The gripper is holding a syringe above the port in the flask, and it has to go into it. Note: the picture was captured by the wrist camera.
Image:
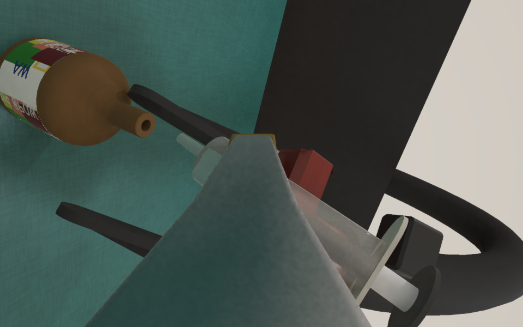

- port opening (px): (146, 125)
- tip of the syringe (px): (180, 137)
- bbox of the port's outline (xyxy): [141, 119, 150, 131]
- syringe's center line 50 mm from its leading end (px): (272, 202)
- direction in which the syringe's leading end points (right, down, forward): [-0.79, -0.52, 0.32]
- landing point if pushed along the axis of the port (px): (145, 122)
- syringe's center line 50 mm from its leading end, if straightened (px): (284, 181)
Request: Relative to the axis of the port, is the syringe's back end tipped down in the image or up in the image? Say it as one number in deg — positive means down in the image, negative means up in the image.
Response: +10.7
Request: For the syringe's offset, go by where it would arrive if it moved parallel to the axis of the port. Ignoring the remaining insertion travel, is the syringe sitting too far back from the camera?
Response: No.
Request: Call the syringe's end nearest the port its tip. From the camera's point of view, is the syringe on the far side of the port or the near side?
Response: The near side
